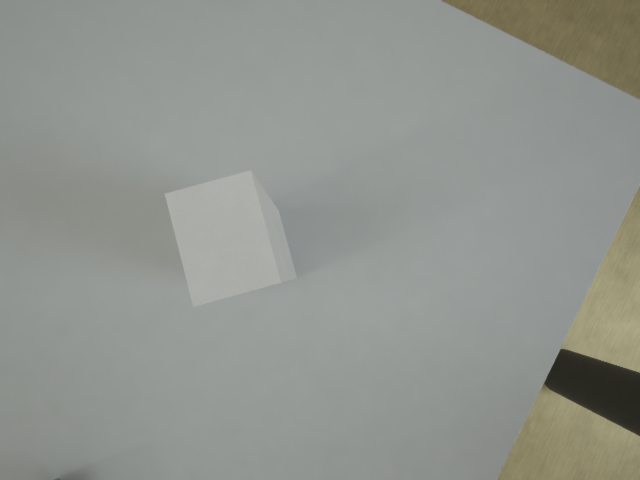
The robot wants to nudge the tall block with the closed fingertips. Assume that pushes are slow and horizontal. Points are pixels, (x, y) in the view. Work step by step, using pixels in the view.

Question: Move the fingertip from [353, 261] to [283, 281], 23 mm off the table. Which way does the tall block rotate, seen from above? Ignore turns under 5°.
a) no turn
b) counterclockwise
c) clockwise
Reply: Center of mass: [246, 246]
Looking along the push, its line passes 21 mm left of the center of mass.
Pushing on the left turns it clockwise.
Answer: c
